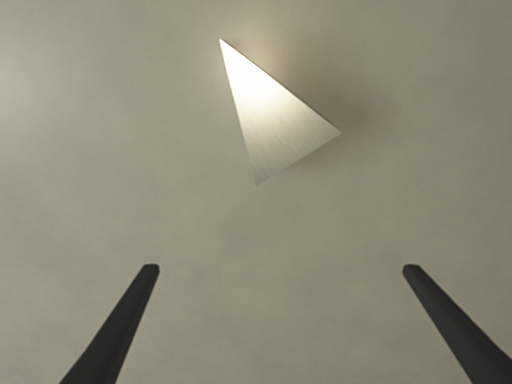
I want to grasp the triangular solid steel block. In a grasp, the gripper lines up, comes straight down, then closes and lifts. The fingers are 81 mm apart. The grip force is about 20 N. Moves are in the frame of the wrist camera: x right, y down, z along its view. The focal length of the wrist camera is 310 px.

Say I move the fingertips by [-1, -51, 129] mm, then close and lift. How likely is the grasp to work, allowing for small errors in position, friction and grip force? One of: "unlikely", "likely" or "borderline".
unlikely
